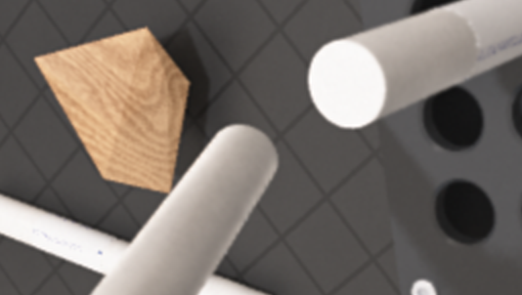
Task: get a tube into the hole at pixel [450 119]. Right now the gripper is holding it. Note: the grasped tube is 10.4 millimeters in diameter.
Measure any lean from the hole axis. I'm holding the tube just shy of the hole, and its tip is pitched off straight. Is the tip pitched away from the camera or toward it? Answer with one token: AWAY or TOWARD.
AWAY
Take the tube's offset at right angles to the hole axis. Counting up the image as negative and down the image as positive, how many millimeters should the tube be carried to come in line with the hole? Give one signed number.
+8.5 mm
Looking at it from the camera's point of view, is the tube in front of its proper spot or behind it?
behind
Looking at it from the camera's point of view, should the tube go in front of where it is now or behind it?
front
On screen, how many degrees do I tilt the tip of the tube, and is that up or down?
16°, down
